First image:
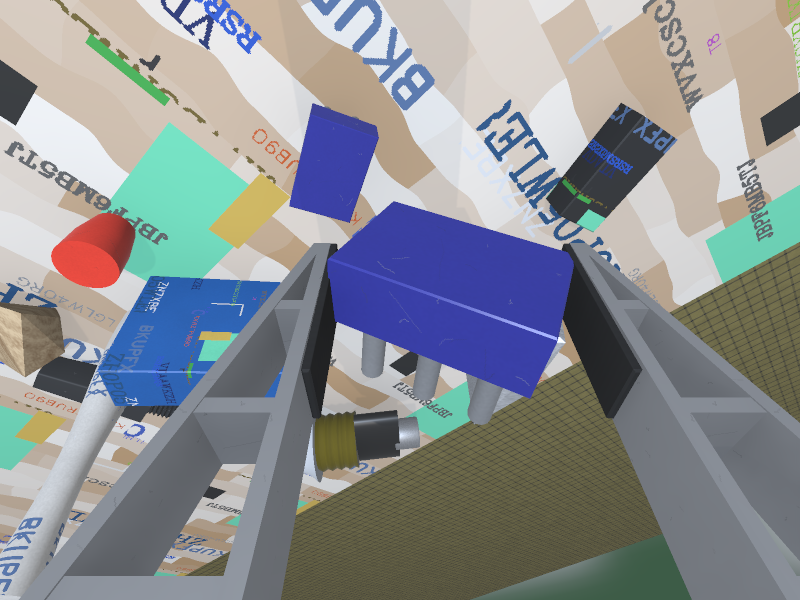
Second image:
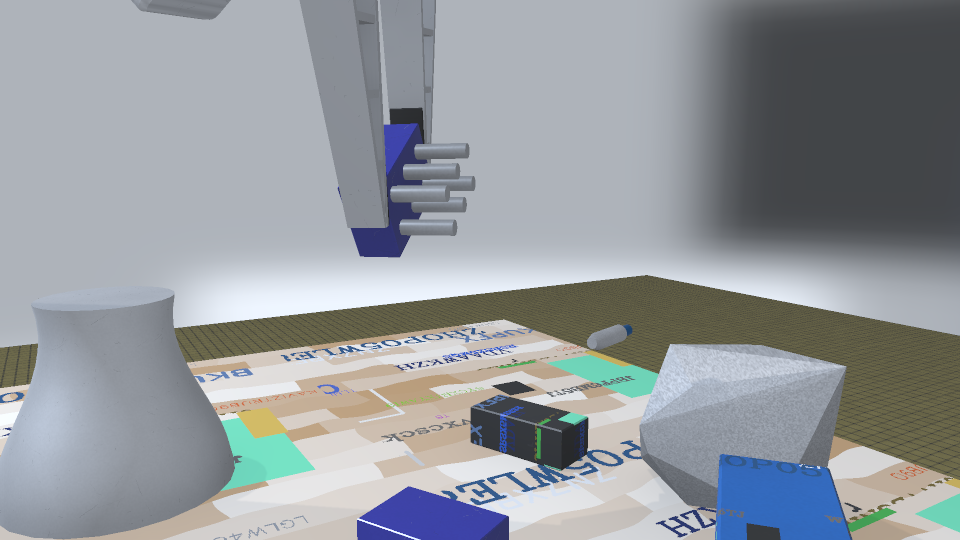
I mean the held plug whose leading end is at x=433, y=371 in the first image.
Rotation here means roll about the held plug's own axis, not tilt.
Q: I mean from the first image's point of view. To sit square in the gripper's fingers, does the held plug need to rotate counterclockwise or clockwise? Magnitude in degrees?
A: counterclockwise, 24.5°

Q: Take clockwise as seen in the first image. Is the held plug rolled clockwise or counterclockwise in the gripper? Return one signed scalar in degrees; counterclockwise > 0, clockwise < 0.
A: -24.5
